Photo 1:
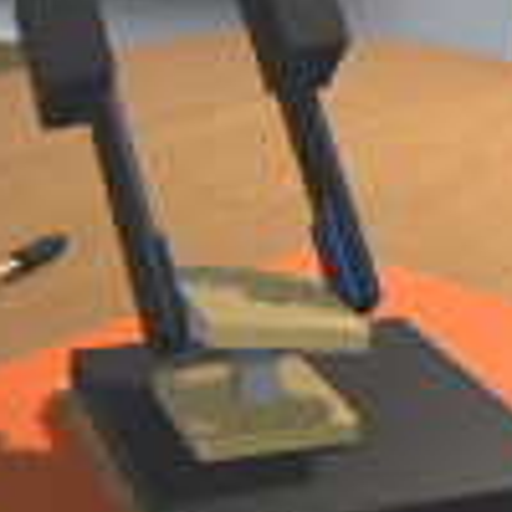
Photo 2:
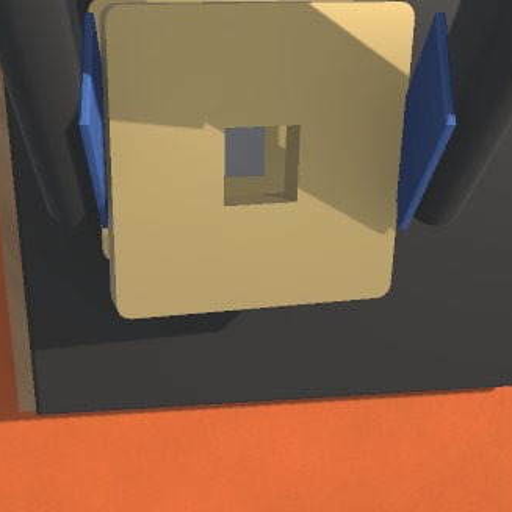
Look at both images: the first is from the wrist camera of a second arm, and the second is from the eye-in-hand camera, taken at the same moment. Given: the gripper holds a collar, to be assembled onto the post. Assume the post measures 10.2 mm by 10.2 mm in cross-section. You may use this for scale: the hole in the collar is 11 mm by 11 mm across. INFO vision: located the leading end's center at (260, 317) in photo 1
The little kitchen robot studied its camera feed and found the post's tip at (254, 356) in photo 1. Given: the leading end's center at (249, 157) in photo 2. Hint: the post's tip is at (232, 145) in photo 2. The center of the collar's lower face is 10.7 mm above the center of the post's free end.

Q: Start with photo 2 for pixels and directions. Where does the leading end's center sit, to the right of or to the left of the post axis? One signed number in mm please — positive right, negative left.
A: 1.0
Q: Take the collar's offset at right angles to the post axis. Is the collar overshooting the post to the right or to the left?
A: right
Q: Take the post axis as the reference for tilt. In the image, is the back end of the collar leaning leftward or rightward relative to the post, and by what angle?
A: Rightward, 8°
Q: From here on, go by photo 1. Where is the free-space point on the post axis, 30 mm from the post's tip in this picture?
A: (259, 246)
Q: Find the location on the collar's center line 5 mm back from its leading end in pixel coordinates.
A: (263, 299)
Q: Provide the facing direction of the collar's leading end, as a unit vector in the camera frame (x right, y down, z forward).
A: [-0.17, 0.87, 0.46]
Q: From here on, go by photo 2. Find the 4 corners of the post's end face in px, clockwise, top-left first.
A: (200, 112), (265, 110), (264, 176), (201, 178)
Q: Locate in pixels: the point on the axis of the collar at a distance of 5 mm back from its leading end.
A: (259, 164)
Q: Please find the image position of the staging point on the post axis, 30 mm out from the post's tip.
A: (265, 187)
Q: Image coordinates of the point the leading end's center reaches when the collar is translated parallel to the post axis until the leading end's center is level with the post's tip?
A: (239, 144)
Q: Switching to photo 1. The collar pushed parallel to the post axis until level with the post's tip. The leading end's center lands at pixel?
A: (258, 356)
